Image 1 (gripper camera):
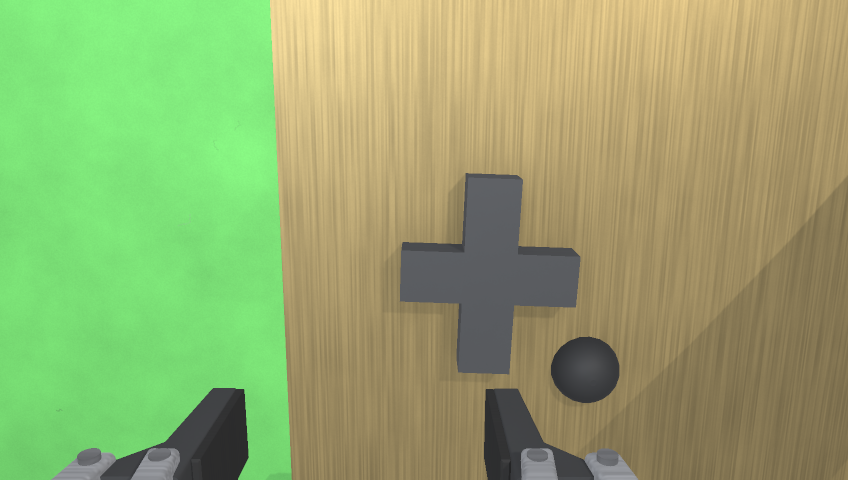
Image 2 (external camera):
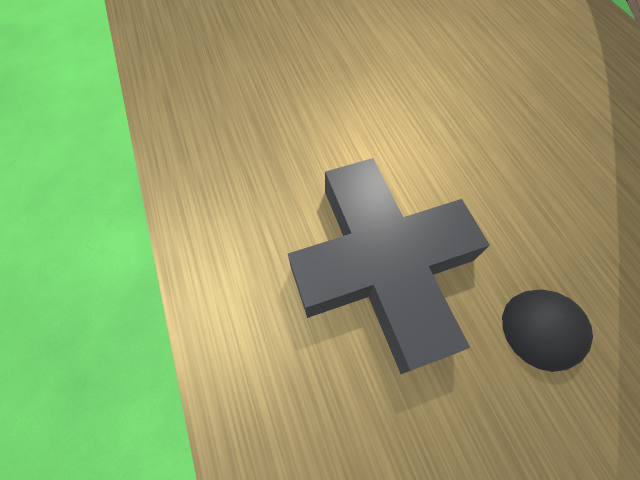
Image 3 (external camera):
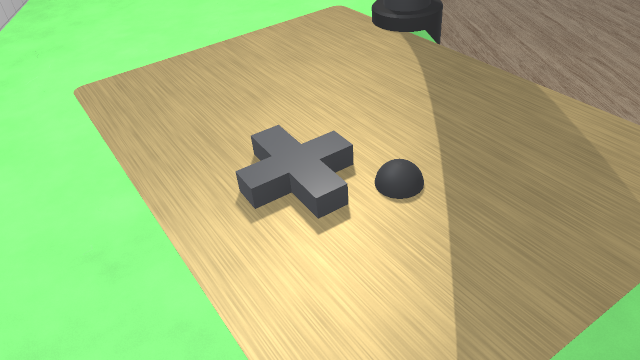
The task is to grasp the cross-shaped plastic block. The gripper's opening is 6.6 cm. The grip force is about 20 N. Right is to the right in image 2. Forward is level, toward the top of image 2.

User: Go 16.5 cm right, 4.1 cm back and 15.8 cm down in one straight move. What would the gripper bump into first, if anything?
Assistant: Nothing
